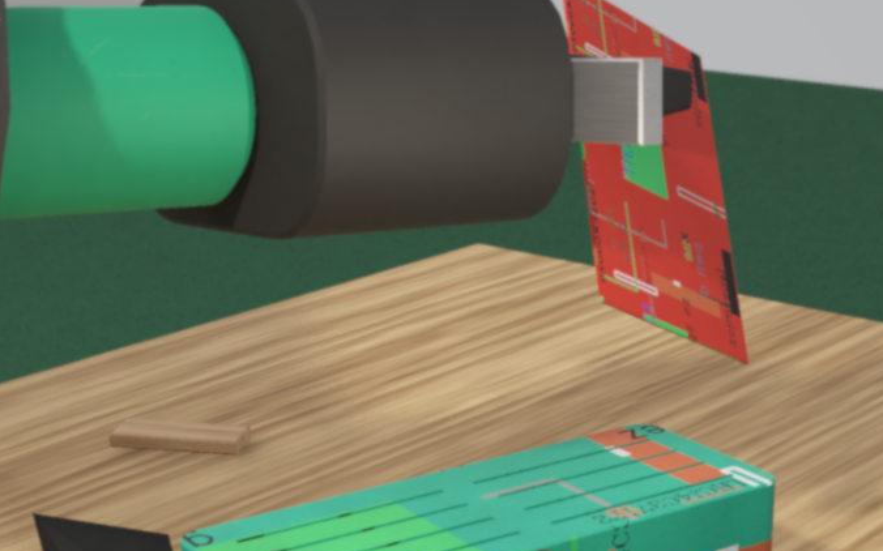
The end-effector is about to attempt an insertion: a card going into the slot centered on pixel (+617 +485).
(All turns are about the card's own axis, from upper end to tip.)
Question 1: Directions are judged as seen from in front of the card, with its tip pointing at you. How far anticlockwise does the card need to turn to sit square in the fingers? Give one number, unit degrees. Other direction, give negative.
8.6
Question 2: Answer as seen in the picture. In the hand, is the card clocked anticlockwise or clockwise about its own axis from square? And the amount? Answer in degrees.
clockwise, 8.6°
